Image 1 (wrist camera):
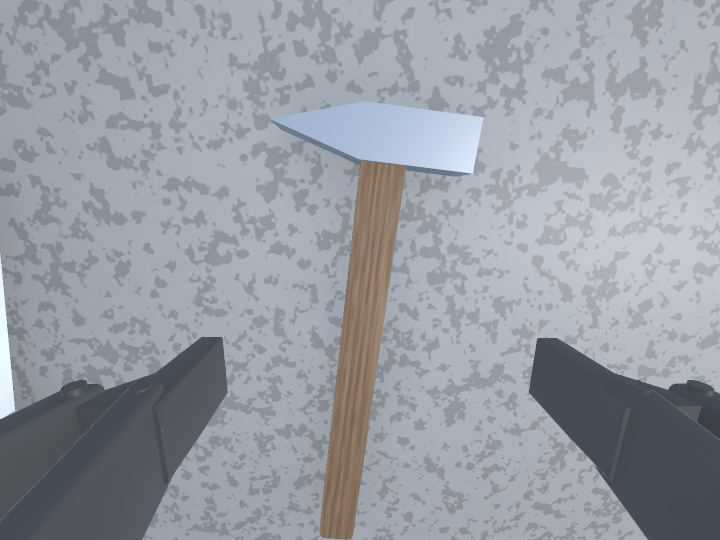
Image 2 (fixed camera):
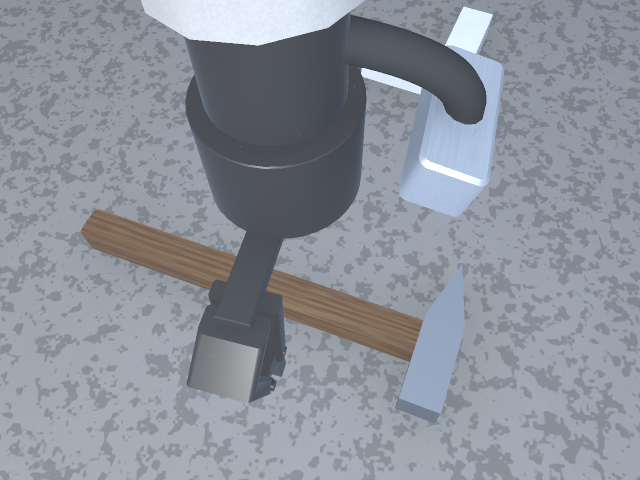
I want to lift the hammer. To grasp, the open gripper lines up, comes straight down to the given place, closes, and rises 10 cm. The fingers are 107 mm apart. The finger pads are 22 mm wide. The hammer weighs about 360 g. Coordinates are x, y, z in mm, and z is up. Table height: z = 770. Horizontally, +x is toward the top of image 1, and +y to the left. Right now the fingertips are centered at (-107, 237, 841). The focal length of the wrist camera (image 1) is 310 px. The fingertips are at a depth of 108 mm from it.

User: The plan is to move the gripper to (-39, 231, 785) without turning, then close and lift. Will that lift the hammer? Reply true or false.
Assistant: true
